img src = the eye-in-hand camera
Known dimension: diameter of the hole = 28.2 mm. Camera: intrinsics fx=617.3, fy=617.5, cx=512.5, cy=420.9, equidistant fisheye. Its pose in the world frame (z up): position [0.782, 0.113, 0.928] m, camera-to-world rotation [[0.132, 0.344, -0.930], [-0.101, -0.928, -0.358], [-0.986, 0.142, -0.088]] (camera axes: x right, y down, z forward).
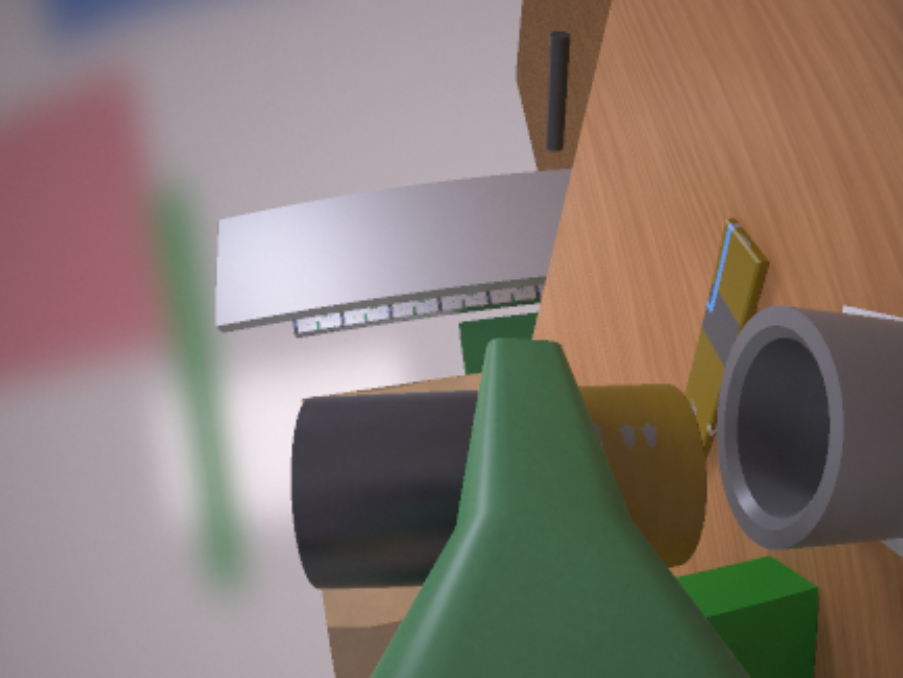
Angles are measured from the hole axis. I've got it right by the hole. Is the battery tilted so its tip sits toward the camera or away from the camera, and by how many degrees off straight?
Tip toward the camera, 2°

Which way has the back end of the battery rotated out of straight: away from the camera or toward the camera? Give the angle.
Away from the camera, 2°

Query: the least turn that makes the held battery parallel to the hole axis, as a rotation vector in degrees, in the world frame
[-4, 0, 0]

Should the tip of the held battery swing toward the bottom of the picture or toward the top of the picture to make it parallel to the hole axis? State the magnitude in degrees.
3° down

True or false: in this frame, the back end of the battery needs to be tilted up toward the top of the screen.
True

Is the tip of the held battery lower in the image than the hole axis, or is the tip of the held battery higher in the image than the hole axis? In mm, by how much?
7 mm lower

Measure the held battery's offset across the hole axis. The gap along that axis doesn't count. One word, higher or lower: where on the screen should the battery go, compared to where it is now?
higher

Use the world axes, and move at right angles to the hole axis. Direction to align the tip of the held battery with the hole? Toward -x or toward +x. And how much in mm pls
4 mm -x

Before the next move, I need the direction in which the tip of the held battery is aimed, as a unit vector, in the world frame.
[0.01, -0.10, -0.99]

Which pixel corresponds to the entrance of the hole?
(769,427)

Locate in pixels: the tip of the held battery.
(671,475)

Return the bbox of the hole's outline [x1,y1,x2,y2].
[728, 336, 822, 518]

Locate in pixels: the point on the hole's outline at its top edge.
(767,338)

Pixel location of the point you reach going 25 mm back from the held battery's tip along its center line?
(496,485)

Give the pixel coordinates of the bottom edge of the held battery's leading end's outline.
(674,564)

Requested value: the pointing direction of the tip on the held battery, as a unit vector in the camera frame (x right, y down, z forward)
[0.99, -0.04, 0.11]

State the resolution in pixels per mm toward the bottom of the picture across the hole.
6.4

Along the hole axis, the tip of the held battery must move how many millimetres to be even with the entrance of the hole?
18 mm

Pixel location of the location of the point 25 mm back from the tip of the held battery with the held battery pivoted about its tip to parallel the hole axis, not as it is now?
(496,475)

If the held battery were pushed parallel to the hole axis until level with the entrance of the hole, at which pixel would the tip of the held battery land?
(775,473)

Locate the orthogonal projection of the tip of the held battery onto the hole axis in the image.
(667,426)
